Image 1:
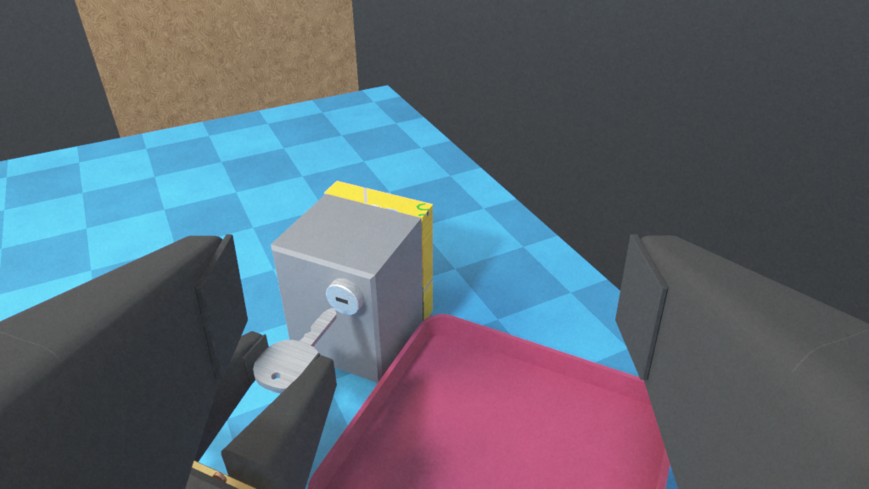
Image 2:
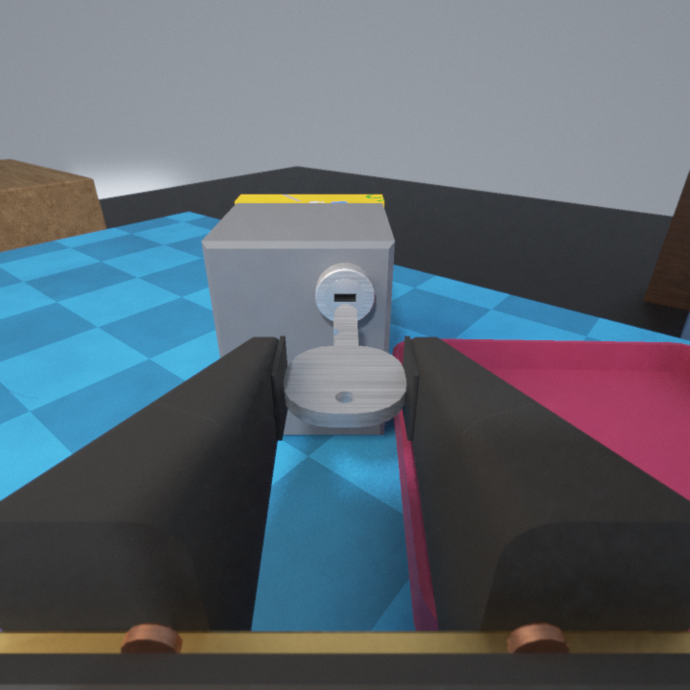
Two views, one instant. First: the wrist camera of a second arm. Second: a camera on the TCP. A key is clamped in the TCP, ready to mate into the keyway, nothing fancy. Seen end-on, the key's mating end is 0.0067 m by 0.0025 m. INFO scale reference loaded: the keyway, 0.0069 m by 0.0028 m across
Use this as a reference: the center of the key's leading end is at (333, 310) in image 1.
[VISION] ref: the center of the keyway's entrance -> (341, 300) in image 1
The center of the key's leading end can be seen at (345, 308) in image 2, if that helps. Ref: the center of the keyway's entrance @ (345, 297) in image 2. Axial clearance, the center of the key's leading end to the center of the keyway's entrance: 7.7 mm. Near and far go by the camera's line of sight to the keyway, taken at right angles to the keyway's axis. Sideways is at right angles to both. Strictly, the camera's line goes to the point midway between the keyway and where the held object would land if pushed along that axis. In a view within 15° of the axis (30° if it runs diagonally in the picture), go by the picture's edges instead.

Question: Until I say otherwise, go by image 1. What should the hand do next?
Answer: It's lined up and straight, so guide it straight in.
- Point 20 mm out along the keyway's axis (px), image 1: (319, 327)
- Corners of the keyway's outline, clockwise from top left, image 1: (335, 296), (347, 300), (348, 304), (336, 300)
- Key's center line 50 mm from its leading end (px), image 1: (271, 385)
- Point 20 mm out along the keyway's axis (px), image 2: (345, 327)
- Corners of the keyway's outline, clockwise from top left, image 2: (333, 293), (356, 293), (356, 301), (333, 301)
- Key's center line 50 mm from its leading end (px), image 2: (344, 415)
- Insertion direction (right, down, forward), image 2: [0.00, -0.50, 0.87]
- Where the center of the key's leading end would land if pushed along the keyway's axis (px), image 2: (345, 297)
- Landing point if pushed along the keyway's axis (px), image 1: (341, 300)
